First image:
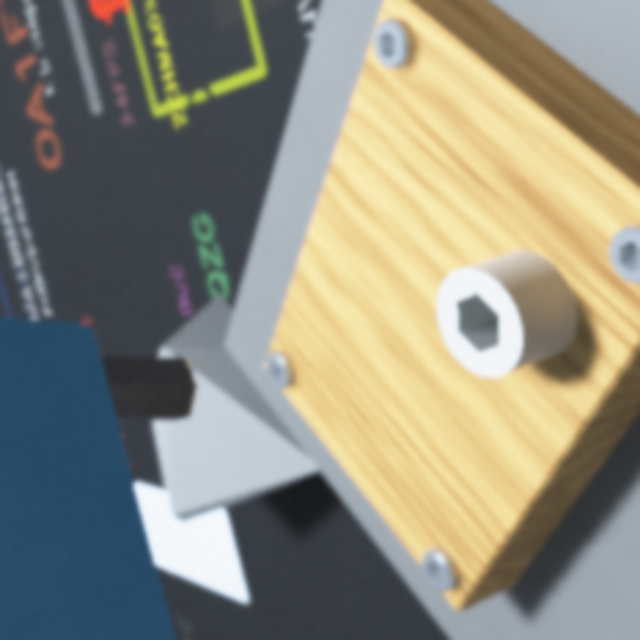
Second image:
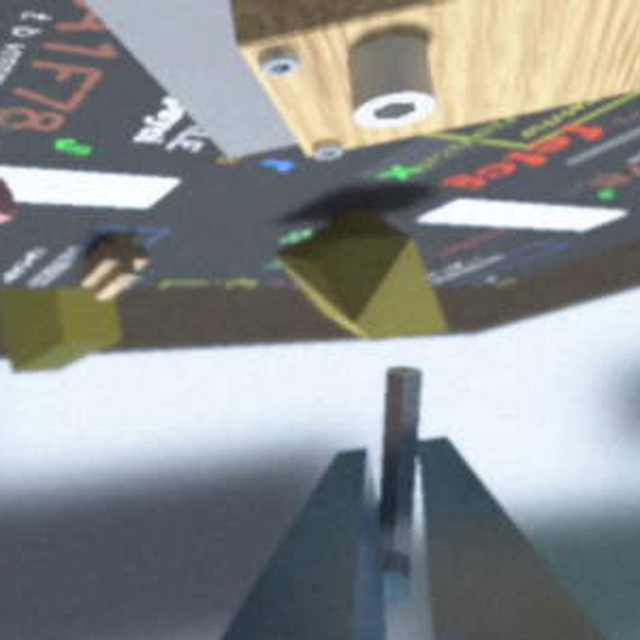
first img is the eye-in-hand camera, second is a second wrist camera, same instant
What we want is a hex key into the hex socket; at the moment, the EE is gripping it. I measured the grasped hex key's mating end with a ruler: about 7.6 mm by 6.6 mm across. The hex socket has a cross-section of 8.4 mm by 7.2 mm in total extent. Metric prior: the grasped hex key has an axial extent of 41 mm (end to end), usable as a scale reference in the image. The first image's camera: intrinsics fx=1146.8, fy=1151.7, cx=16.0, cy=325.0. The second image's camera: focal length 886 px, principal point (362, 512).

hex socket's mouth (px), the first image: (477, 323)
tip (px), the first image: (183, 389)
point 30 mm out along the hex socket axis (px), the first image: (283, 394)
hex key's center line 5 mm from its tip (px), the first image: (143, 389)
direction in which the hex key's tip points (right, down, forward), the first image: [0.94, 0.03, 0.34]
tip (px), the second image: (404, 368)
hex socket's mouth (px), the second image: (394, 110)
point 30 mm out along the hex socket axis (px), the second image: (419, 286)
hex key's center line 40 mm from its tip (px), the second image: (392, 577)
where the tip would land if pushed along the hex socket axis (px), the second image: (369, 120)
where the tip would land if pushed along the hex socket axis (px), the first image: (480, 285)
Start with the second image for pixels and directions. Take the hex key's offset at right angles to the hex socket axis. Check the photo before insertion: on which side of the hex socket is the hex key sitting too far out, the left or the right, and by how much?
The left, 4.6 mm
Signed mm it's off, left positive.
4.6 mm
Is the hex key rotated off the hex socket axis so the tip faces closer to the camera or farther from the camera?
closer
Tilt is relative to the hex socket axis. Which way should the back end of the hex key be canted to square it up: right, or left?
It should be canted right.
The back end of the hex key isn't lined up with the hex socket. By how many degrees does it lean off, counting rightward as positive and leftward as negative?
-12°
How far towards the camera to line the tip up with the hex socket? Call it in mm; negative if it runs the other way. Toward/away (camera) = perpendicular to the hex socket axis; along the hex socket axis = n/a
+2.4
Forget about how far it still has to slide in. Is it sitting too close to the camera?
No
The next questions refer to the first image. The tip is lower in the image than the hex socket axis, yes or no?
no
